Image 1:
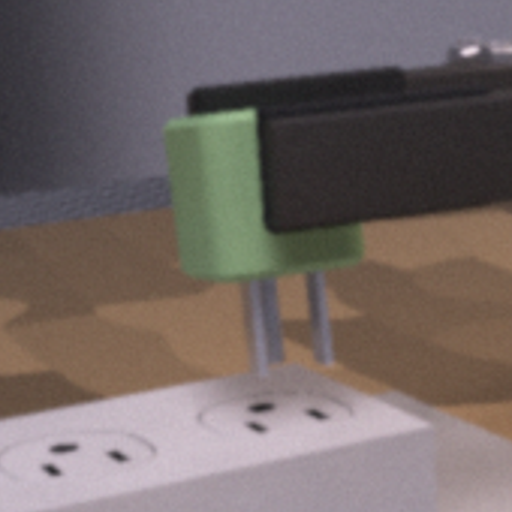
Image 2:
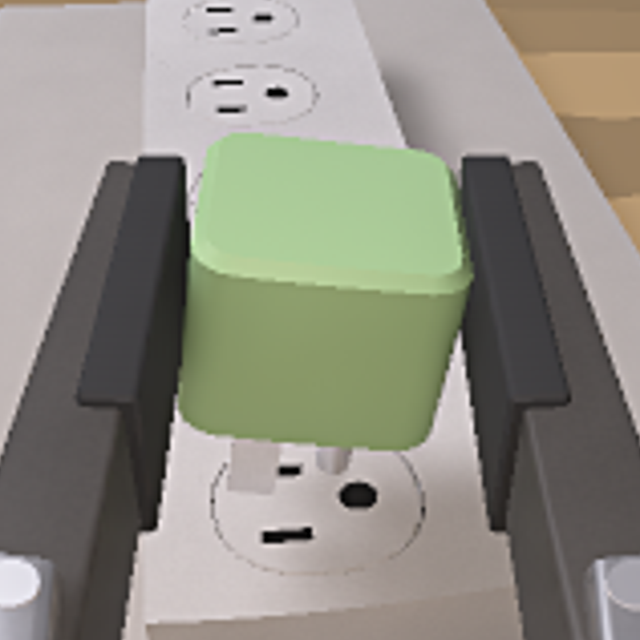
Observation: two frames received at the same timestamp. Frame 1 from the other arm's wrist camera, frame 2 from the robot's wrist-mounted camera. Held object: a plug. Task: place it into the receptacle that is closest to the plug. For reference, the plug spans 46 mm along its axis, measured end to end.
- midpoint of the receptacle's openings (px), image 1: (274, 414)
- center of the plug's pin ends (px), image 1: (283, 366)
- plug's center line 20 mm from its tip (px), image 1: (270, 258)
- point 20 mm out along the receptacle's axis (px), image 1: (267, 311)
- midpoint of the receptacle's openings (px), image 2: (317, 499)
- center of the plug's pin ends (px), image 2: (289, 460)
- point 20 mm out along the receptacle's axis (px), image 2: (317, 408)
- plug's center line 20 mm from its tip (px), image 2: (306, 361)
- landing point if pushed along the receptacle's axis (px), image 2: (290, 505)
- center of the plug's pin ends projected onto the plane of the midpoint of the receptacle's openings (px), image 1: (286, 419)
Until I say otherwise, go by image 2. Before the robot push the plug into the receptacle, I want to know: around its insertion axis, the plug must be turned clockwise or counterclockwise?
Counterclockwise
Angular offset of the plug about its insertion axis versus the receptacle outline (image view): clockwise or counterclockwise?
clockwise
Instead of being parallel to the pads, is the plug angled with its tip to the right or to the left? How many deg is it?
7° left
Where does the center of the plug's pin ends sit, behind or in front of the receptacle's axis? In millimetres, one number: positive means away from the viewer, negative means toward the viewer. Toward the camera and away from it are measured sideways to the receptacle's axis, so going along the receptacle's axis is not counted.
-1.0
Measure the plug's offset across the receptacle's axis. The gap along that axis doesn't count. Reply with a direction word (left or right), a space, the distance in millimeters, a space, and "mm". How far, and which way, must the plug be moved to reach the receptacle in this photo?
right 3.9 mm
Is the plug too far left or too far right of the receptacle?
left
